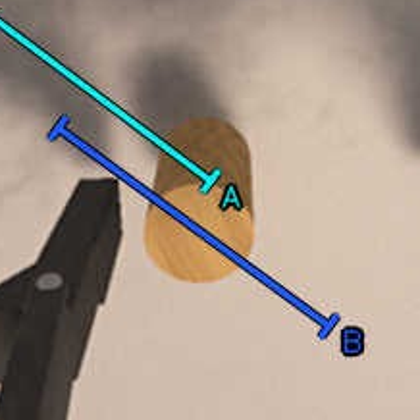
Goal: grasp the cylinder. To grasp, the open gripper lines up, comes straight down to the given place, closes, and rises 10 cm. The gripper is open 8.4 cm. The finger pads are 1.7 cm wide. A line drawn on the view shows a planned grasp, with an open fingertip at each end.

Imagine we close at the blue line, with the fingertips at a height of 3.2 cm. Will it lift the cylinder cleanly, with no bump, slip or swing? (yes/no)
yes
